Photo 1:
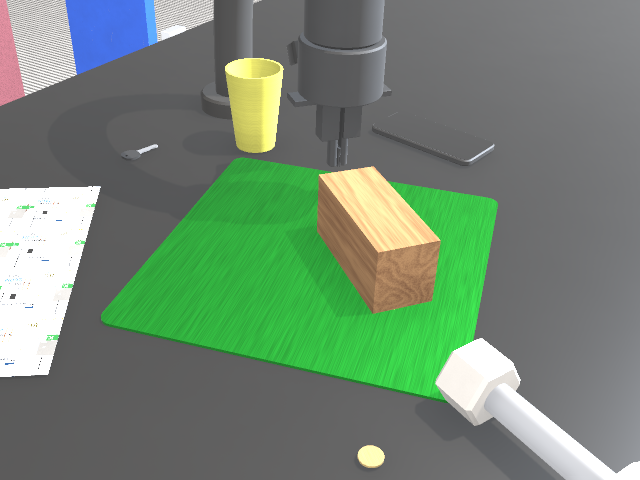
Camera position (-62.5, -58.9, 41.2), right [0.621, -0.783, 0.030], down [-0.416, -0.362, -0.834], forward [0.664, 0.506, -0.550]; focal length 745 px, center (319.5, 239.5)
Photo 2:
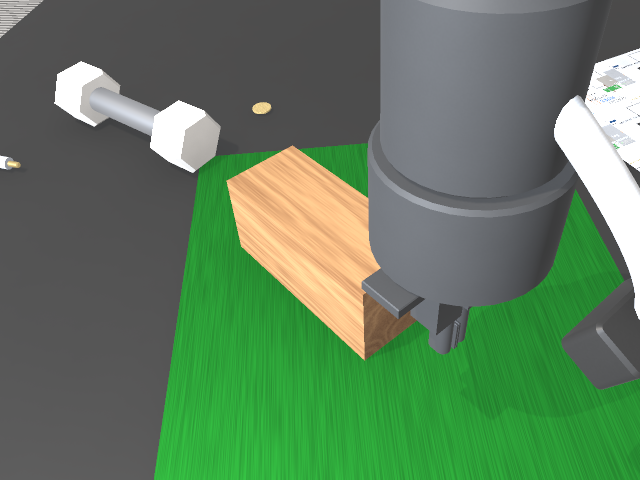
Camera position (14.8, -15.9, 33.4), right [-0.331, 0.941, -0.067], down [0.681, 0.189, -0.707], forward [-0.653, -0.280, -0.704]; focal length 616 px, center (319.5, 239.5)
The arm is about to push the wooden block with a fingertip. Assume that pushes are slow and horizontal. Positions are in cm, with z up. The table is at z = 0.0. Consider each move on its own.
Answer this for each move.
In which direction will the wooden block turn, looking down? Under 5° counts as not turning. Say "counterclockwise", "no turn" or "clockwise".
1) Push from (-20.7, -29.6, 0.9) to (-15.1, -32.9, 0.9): counterclockwise
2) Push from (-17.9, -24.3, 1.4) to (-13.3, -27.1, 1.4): no turn
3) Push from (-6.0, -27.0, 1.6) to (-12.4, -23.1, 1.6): counterclockwise
